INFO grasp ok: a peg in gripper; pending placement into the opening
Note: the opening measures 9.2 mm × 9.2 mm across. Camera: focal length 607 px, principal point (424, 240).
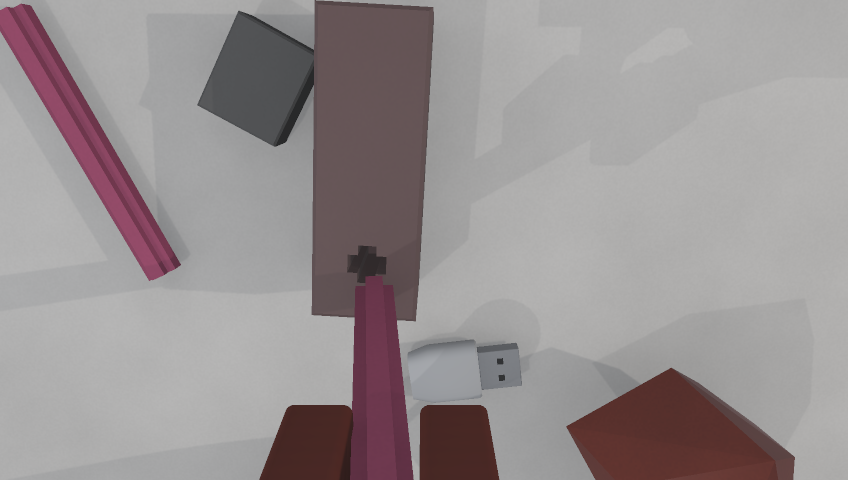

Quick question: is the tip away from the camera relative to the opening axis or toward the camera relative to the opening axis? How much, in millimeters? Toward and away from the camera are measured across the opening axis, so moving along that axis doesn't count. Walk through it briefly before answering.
Tip at (374, 293), opening at (366, 264)
Gap along the axis ≈ 3.6 mm
Pushed straight in, it lands at (375, 287)
Its miss has a component of 19.3 px away from the camera
Scale that way ≈ 3.98 px/mm
Offset = 19.3 / 3.98 = 4.8 mm
Answer: 4.8 mm away

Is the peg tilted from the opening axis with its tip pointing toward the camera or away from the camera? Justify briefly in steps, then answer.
If it were straight, the peg would be seen about 21° from end-on
It's seen about 26° from end-on
Its back end leans 26 - 21 = 5° away from the camera, so its tip points toward the camera
Answer: Toward

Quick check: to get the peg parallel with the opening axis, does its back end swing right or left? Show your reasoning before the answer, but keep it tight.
Tip at (374, 293)
50 mm back along its center line: (380, 433)
If it were straight, that would be at (342, 403)
The difference has a component of 45.5 px right
At about 6.42 px/mm, that's 45.5 / 6.42 = 7.1 mm
Its back end leans asin(7.1 / 50) = 8° that way, so its tip points left
Answer: Left

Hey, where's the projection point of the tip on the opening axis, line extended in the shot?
(365, 269)

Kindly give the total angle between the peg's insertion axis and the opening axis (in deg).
9
